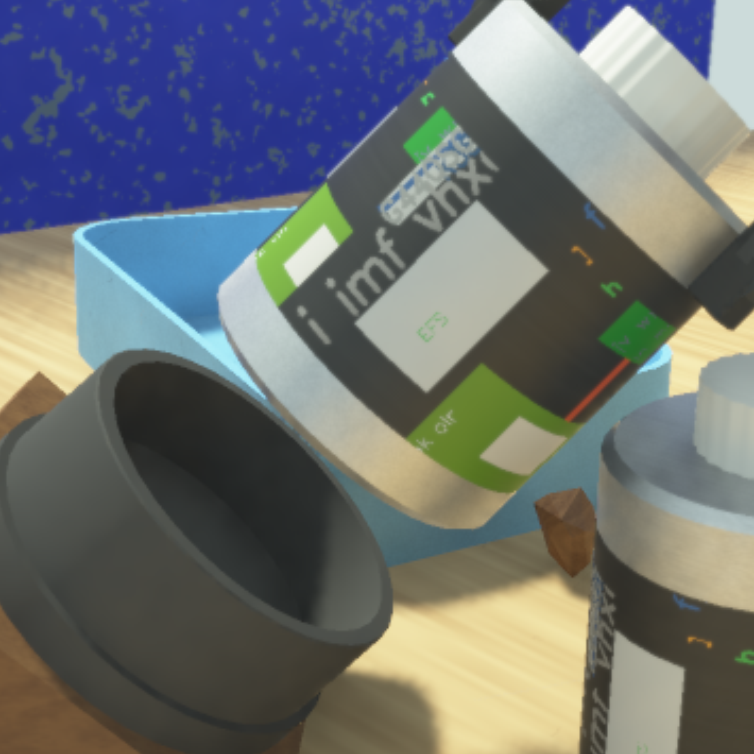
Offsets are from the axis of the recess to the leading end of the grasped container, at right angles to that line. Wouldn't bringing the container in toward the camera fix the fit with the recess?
No
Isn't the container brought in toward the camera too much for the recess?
Yes
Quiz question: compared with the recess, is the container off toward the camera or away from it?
Toward it
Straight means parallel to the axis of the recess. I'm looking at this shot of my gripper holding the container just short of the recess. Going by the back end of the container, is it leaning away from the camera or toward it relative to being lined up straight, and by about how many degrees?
Away from the camera, 2°
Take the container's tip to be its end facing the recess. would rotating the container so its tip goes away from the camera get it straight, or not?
yes
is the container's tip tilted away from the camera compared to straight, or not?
no
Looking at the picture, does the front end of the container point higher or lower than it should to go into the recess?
lower
